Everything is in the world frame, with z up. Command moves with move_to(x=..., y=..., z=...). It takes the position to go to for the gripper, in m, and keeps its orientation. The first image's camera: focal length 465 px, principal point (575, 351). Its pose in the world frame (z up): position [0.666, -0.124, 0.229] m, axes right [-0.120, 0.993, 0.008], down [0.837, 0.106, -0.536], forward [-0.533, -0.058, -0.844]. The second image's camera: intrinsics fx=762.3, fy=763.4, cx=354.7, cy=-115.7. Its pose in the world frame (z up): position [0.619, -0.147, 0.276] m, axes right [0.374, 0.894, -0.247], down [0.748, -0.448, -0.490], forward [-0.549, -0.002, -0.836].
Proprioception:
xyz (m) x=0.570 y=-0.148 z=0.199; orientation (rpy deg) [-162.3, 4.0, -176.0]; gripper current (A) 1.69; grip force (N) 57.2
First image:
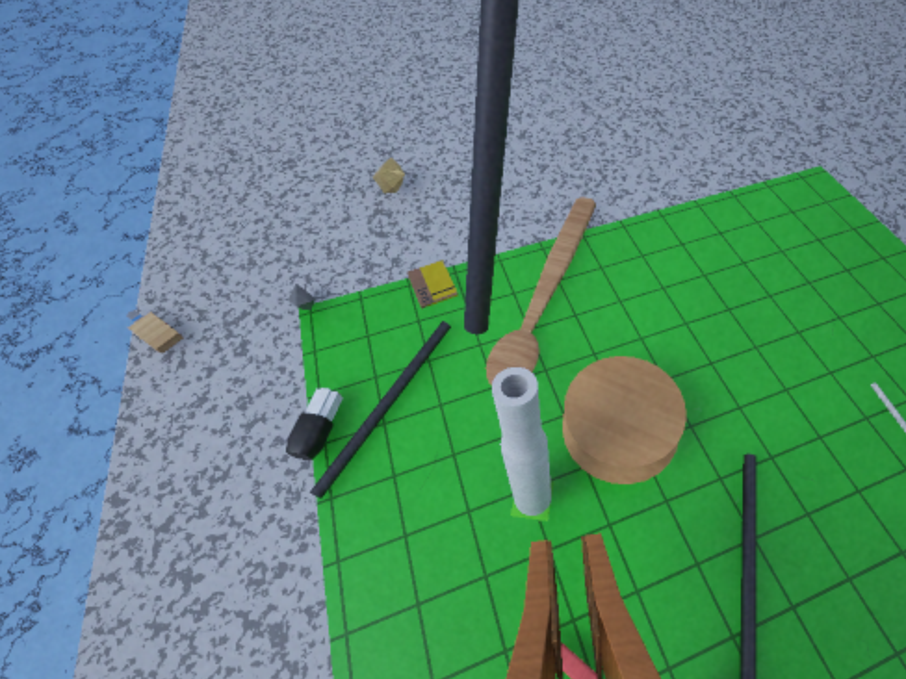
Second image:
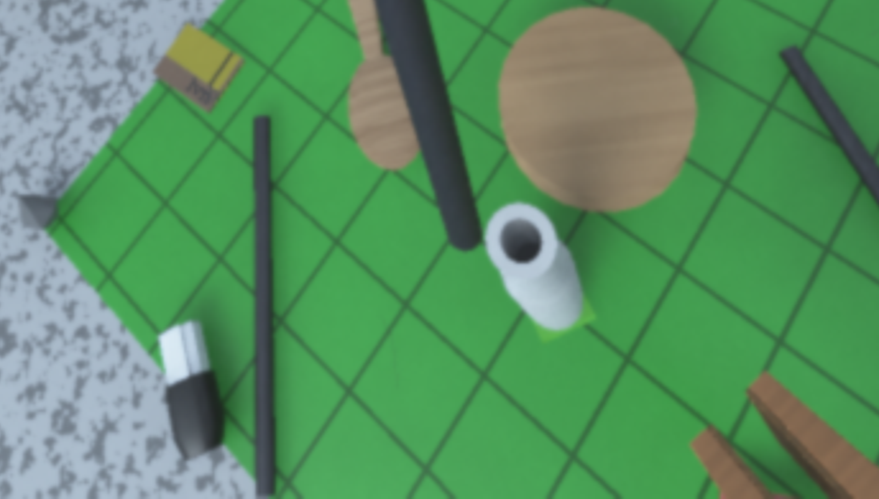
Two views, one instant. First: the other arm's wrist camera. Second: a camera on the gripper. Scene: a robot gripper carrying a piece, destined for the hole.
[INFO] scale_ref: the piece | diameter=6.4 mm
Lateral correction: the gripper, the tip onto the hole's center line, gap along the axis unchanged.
move_to(x=0.570, y=-0.140, z=0.199)

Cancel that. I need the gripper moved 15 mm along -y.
move_to(x=0.570, y=-0.163, z=0.199)
